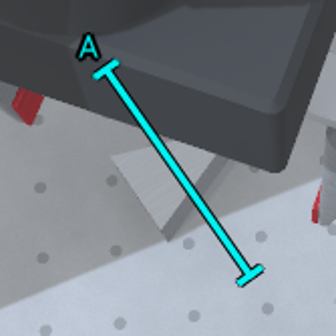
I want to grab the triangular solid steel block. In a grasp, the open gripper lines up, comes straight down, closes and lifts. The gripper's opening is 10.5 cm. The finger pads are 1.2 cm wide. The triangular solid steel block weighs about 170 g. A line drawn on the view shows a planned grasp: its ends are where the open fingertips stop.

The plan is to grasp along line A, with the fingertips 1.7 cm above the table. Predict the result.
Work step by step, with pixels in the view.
Open fingertips: [106, 69] and [250, 275]
Way in: clear.
The fingers overlap it by 0.8 cm from their tips.
Width at the pads: 2.5 cm
Once gripped, the pads press on it about 20° from head-on.
Weight: about 170 g
Center of mass: [173, 178], 0.3 cm horizontally from the middle of where it's gripped
The pads can hold that.
Answer: It's held firmly, and lifts cleanly.
